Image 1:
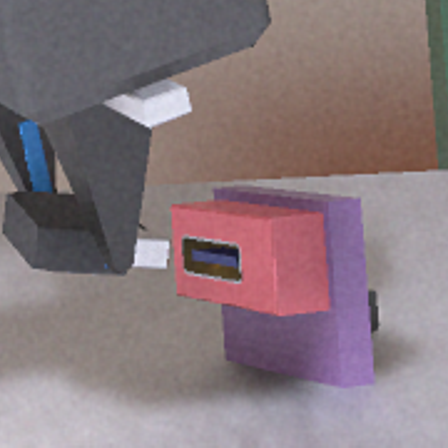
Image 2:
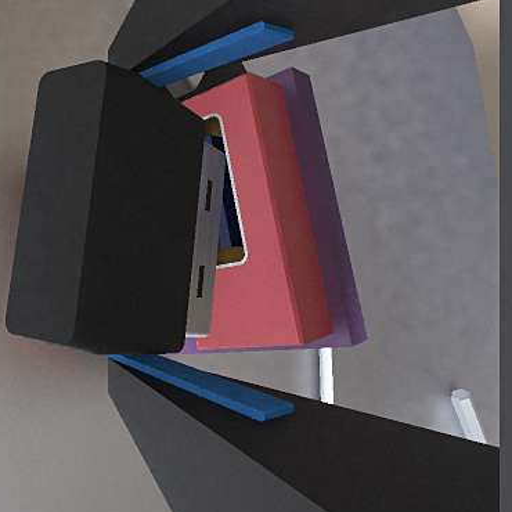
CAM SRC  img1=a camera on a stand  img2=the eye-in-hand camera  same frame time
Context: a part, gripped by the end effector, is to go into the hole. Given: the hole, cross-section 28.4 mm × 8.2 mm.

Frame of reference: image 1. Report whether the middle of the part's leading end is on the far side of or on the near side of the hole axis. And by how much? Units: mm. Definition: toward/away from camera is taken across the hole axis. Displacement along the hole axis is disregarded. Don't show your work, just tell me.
11.8 mm to the near side
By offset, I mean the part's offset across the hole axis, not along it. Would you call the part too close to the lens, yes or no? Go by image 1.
Yes
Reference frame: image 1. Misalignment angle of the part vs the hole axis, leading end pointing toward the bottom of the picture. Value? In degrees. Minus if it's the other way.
8.6
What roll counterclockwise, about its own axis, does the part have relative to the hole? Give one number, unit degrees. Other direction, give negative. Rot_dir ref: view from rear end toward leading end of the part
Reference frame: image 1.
-12.0
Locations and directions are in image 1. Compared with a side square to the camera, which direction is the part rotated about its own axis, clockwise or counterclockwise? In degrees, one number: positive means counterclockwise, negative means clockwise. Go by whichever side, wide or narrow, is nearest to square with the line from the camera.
-15.4
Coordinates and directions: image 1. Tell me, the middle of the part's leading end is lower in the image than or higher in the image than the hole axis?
Higher
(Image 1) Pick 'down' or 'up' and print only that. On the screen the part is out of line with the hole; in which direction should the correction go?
down
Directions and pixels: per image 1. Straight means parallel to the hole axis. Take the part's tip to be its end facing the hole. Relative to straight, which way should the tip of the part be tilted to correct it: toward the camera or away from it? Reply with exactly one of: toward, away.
away
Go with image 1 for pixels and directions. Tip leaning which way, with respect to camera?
Toward the camera.
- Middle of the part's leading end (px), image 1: (151, 236)
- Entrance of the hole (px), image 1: (211, 259)
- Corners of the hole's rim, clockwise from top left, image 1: (182, 237), (239, 246), (241, 281), (184, 271)
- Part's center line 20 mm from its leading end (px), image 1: (68, 232)
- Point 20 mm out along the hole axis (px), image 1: (136, 267)
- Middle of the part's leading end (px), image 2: (195, 242)
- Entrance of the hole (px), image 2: (213, 191)
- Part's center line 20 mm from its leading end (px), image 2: (118, 217)
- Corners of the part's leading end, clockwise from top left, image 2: (182, 155), (227, 151), (210, 338), (164, 331)
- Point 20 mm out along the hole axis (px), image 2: (148, 186)
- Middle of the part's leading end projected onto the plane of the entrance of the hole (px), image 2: (261, 238)
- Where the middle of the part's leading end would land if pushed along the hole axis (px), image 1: (231, 228)
